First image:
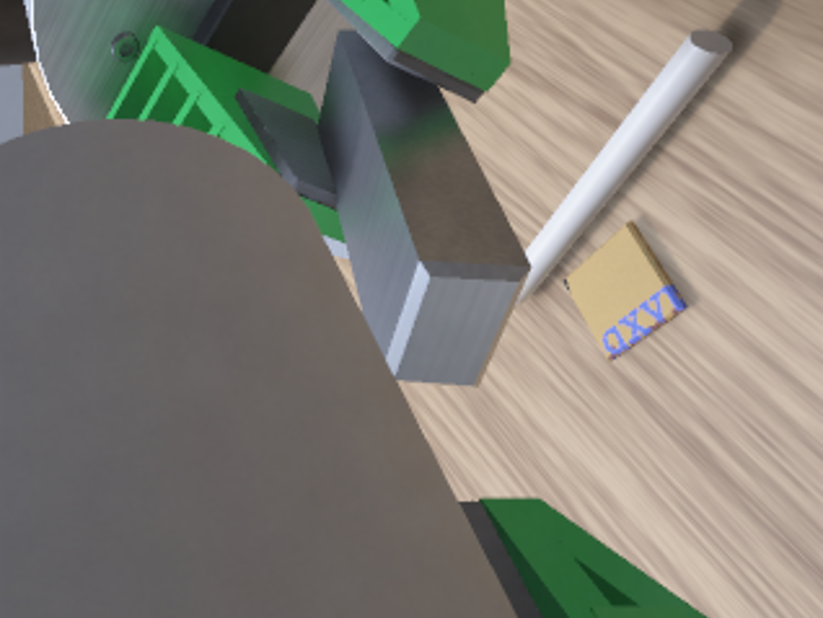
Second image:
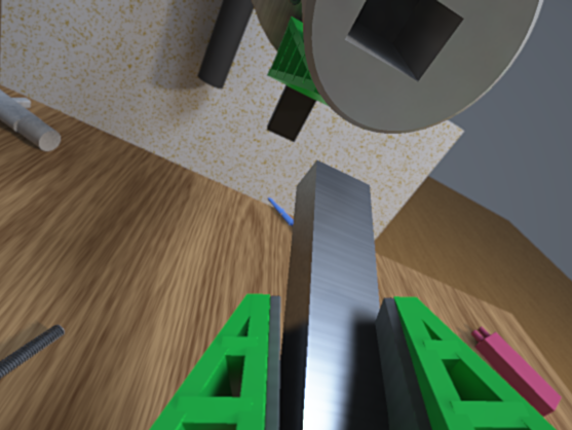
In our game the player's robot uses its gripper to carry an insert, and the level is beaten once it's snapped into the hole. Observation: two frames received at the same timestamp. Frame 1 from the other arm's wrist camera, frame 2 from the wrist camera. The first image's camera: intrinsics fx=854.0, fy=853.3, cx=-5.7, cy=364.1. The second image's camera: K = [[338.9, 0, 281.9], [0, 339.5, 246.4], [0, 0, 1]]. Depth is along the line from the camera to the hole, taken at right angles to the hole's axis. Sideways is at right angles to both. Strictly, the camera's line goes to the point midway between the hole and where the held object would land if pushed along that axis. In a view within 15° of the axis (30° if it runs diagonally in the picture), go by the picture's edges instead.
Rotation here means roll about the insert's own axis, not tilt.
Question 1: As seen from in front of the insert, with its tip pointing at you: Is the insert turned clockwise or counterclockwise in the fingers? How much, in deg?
26 deg counterclockwise
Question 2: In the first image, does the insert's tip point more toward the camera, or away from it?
toward
